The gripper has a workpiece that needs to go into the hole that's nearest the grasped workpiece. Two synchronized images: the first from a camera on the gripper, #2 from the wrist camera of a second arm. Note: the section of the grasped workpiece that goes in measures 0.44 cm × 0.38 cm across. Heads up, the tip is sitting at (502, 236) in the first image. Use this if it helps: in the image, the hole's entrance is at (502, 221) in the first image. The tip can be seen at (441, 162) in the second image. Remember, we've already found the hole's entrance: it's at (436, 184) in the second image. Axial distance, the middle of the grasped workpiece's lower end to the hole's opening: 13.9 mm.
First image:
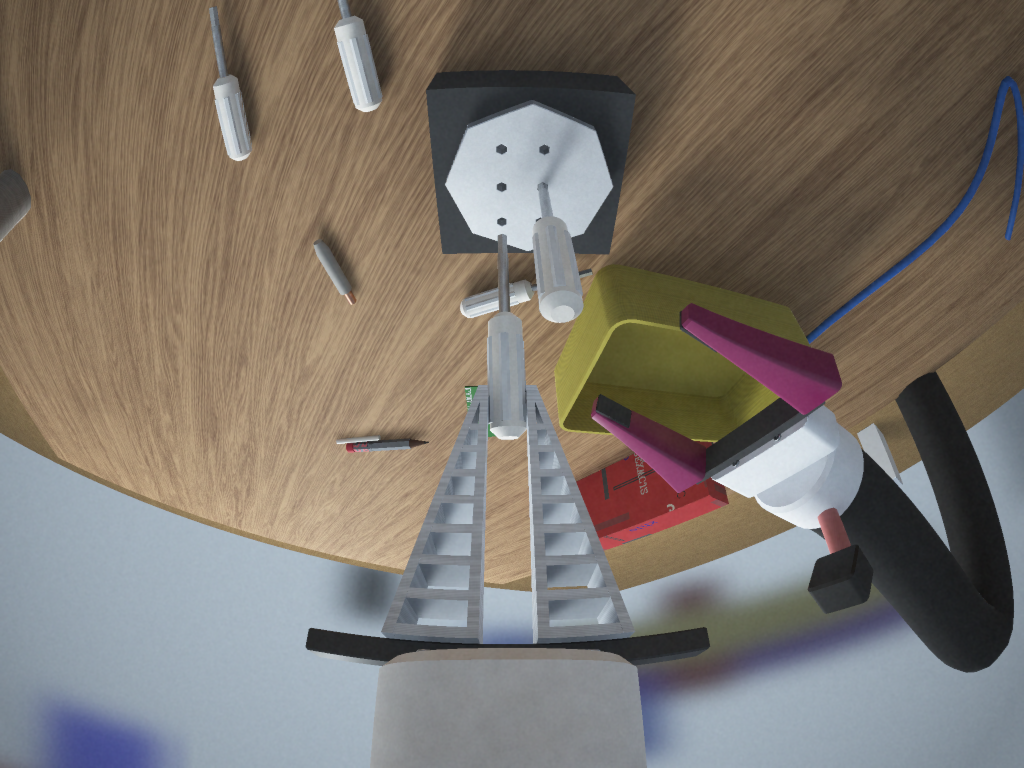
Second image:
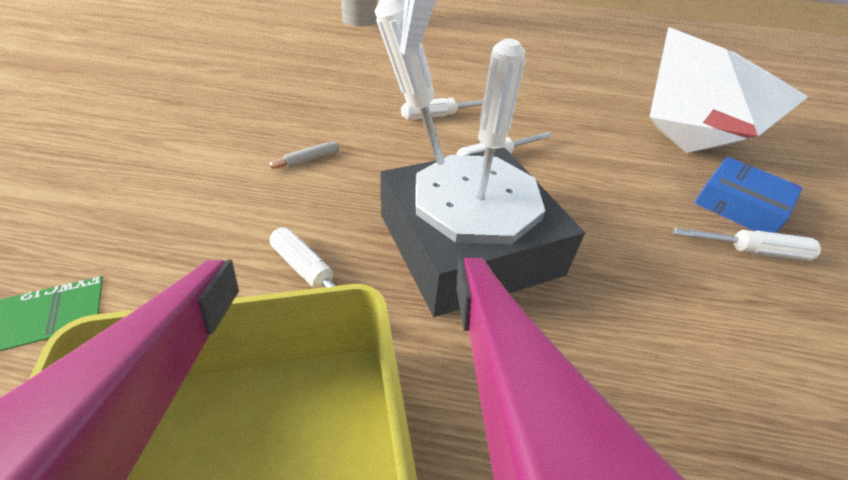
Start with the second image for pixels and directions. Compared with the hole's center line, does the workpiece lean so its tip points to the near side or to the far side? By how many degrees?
far side, 11°
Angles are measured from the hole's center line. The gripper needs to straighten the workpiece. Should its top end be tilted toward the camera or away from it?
away
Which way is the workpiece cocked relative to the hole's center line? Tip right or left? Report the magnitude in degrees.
right, 17°
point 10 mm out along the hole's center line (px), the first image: (502, 233)
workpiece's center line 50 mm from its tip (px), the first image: (505, 346)
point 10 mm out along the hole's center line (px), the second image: (438, 169)
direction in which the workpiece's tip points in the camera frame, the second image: [0.25, 0.57, 0.78]
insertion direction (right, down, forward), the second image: [-0.06, 0.71, 0.70]
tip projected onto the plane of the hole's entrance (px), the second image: (439, 184)
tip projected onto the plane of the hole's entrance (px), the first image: (502, 219)
